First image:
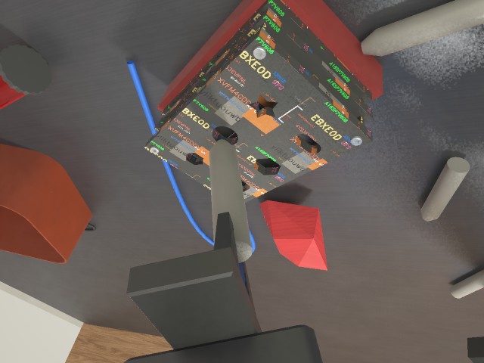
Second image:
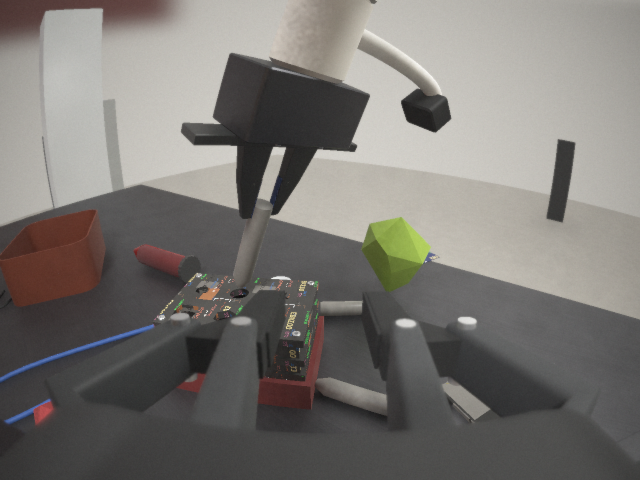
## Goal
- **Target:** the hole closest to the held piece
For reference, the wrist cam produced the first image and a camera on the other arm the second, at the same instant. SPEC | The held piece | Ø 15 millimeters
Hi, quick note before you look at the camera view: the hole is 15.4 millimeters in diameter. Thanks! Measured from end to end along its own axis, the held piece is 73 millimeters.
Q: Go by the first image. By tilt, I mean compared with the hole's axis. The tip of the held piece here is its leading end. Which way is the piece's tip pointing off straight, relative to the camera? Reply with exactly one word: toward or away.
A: away
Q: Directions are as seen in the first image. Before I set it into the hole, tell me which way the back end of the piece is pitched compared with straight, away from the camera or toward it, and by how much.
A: Toward the camera by 17°
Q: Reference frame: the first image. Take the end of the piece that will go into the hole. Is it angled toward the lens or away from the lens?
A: Away from the lens
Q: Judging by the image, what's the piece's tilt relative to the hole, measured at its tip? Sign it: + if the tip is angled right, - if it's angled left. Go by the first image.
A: -14°
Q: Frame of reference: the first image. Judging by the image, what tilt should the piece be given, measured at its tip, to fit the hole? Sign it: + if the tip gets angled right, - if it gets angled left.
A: 14°
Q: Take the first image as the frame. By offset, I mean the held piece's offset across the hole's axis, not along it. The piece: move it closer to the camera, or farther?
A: Farther
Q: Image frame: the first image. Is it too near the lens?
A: Yes
